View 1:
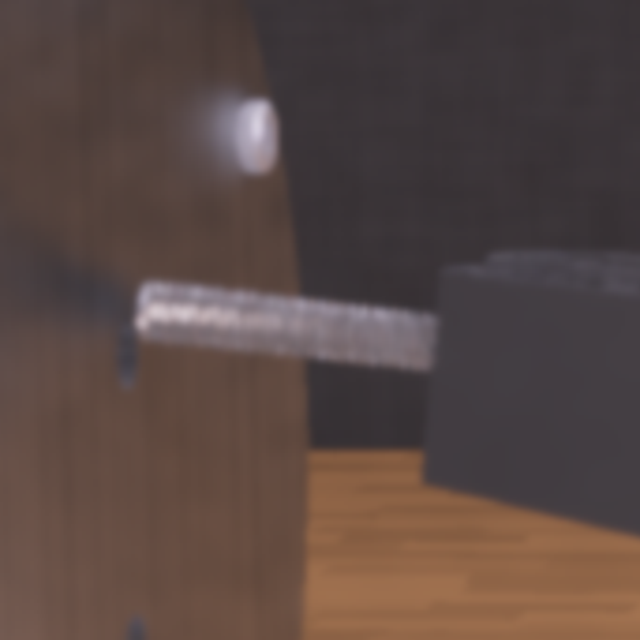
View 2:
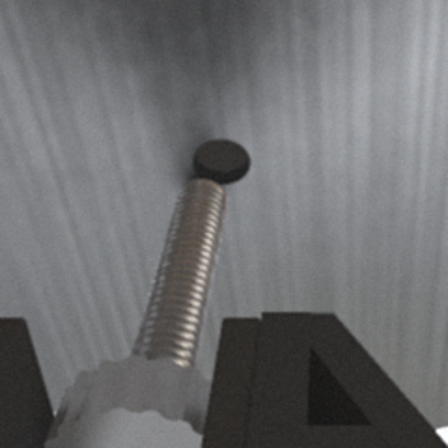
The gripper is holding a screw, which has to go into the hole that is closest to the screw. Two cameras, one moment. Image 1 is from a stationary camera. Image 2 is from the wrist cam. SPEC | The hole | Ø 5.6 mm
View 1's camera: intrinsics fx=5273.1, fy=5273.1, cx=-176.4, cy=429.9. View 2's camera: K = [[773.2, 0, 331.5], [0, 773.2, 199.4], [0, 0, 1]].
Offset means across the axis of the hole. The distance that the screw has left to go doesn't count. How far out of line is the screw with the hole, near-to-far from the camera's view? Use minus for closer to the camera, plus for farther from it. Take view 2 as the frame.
+3.9 mm

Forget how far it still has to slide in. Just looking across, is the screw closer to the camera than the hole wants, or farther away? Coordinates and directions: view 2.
farther away

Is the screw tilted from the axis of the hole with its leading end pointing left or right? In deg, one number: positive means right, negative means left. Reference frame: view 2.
5

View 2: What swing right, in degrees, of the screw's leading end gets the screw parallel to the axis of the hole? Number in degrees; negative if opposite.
-5

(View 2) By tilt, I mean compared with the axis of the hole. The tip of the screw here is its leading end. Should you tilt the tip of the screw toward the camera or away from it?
toward

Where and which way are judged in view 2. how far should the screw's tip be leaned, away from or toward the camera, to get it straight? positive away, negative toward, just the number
-6°

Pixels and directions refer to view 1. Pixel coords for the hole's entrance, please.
[127, 355]

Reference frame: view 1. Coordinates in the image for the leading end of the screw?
[145, 310]

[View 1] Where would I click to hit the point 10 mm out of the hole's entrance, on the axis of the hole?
[239, 355]

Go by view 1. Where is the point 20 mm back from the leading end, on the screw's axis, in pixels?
[373, 336]

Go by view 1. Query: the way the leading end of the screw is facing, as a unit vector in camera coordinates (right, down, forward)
[-0.95, -0.11, 0.30]

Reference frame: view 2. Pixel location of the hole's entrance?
[221, 162]

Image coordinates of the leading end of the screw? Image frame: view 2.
[203, 199]

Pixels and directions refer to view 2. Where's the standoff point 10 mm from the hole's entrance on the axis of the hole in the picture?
[218, 233]

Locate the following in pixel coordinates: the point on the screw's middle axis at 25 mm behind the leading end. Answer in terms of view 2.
[155, 396]

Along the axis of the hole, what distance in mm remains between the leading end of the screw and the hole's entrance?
1.0 mm

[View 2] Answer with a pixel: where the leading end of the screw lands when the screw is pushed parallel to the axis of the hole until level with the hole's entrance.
[204, 192]

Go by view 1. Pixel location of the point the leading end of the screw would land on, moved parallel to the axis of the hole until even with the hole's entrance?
[134, 310]

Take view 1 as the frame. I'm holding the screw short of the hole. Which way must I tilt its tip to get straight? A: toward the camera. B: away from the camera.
B
